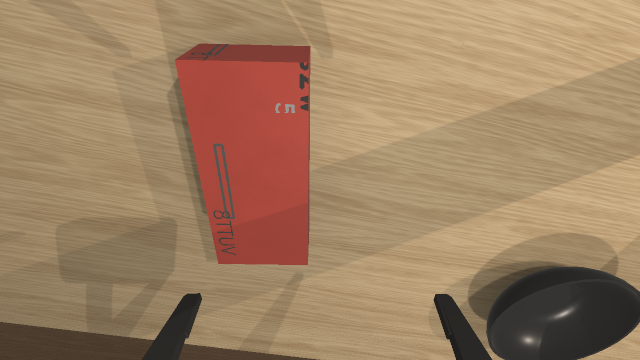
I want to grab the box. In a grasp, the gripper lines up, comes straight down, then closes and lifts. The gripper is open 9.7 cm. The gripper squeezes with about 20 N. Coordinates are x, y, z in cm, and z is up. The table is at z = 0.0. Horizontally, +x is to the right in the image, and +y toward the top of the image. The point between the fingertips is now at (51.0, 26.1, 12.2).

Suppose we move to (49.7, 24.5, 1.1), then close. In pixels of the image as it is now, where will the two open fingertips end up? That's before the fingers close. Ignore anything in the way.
(233, 181) and (367, 182)

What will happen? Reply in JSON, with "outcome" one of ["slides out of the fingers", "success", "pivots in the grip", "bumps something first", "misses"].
{"outcome": "bumps something first"}
